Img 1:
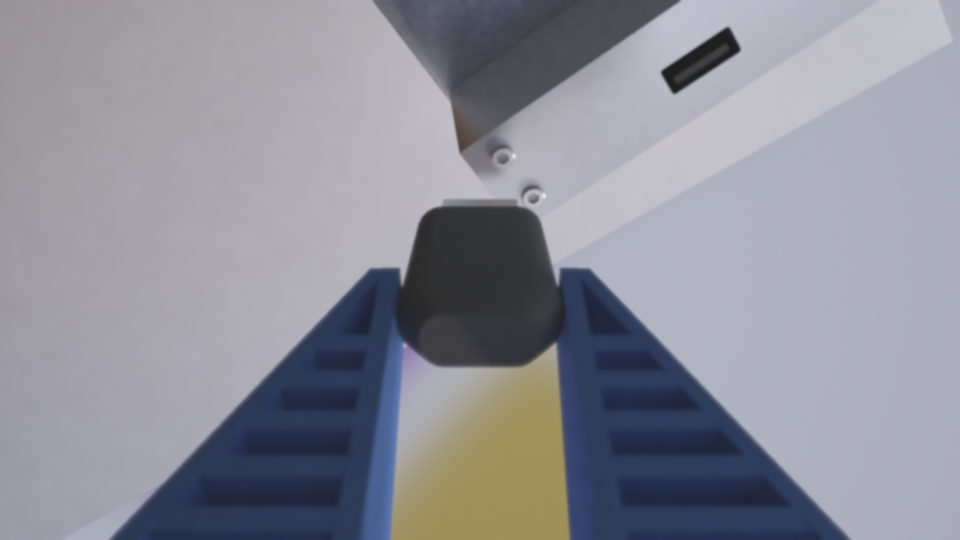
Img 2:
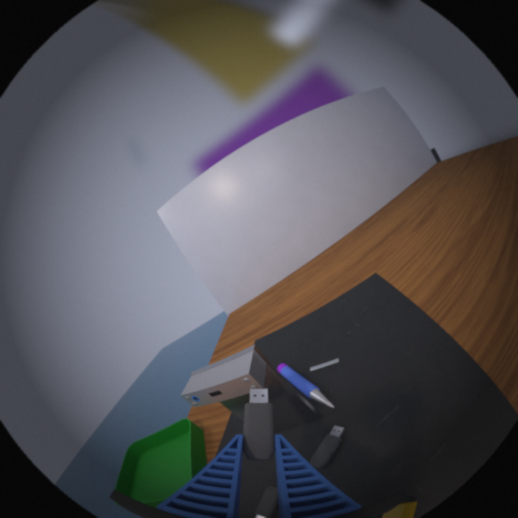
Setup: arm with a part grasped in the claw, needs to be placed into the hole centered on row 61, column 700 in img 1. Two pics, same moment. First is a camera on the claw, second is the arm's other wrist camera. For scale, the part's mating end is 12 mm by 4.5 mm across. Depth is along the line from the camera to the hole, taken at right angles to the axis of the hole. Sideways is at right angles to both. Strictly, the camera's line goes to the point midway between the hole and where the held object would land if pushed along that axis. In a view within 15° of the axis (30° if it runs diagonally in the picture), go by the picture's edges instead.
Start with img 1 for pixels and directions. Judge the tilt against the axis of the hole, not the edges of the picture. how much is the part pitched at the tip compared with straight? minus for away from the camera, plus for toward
-14°
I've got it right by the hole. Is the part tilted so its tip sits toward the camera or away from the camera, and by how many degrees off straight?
Tip away from the camera, 14°
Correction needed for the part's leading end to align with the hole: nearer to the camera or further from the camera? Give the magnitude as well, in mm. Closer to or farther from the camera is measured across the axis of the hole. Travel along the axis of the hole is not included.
Nearer, 1.3 mm
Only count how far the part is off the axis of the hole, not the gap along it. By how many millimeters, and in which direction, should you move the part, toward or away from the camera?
1.3 mm toward the camera
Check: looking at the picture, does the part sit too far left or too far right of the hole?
Too far left
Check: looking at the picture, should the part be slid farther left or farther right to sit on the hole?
Farther right
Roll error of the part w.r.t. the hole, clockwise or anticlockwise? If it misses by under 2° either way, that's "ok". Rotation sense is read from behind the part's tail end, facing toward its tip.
Clockwise
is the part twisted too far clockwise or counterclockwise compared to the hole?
clockwise
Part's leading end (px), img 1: (480, 212)
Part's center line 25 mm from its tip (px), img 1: (480, 261)
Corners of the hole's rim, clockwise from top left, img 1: (659, 71), (728, 24), (742, 50), (673, 95)
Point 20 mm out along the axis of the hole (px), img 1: (745, 106)
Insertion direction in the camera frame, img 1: [-0.09, -0.53, 0.84]
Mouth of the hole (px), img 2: (215, 393)
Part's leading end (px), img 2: (258, 390)
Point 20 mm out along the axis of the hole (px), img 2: (208, 411)
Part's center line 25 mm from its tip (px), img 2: (258, 422)
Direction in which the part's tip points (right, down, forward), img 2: [0.00, -0.39, 0.92]
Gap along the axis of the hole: 8.1 mm
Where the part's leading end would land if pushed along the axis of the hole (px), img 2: (260, 382)
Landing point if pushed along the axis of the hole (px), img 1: (475, 189)
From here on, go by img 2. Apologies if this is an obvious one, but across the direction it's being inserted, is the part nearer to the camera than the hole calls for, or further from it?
nearer
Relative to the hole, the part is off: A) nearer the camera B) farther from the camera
A
